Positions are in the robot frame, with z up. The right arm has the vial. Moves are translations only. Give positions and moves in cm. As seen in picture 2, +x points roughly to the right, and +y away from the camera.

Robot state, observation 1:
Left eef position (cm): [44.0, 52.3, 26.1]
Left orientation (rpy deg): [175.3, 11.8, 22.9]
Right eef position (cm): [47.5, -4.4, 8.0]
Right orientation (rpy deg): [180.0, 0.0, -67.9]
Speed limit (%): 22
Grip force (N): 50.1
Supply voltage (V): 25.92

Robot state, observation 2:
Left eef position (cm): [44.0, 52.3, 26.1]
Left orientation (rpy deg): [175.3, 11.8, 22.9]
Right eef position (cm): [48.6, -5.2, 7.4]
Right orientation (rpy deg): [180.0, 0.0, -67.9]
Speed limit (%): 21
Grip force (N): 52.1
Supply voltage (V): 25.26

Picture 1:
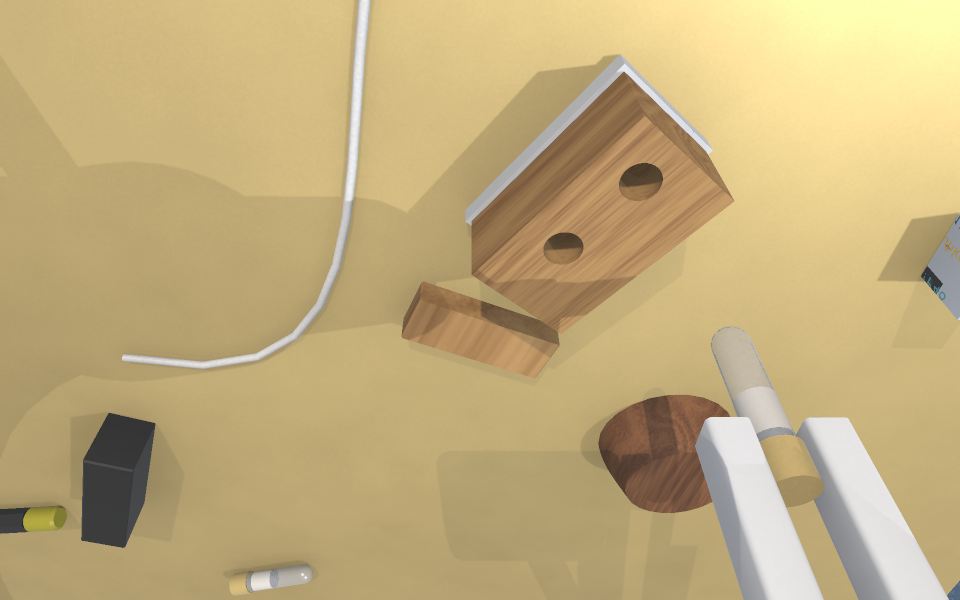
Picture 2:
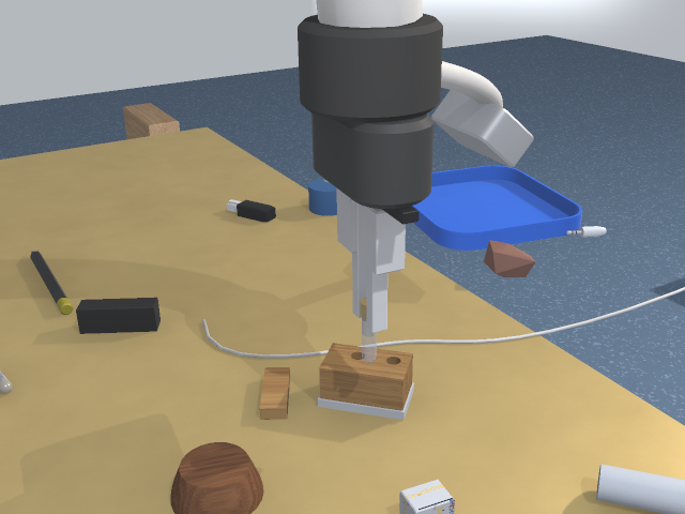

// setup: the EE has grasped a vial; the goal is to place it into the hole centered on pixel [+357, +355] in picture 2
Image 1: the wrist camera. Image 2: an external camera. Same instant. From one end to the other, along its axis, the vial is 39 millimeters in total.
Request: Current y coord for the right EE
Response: -5.2
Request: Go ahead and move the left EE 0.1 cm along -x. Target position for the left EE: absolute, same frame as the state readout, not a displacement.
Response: [43.9, 52.3, 26.1]
